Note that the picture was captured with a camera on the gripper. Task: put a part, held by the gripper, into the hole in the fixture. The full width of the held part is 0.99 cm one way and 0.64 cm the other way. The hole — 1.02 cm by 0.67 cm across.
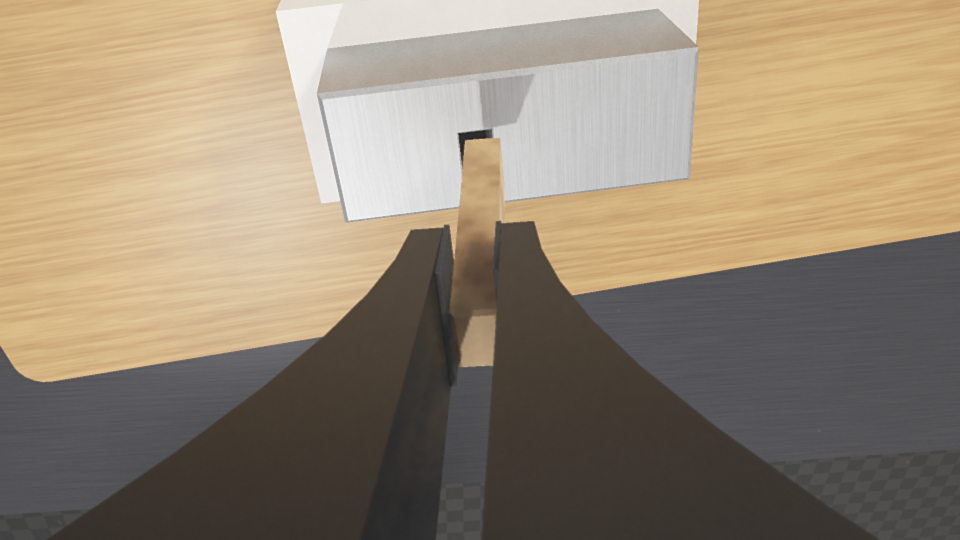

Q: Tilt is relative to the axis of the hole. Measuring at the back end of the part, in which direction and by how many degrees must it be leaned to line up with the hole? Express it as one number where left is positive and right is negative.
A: -7°
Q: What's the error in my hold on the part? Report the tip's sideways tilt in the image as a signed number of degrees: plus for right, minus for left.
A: 7°
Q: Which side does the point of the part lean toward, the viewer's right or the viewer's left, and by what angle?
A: The viewer's right, 7°
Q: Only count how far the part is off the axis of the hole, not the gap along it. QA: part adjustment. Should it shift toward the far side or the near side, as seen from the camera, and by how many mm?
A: Far side, 3.8 mm
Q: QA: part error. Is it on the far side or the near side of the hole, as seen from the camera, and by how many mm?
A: Near side, 3.8 mm
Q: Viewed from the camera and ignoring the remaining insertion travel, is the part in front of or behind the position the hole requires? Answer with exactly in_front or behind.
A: in_front
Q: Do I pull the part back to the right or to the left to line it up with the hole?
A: left
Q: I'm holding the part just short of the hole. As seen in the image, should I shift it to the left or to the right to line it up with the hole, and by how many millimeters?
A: To the left, 1.2 mm
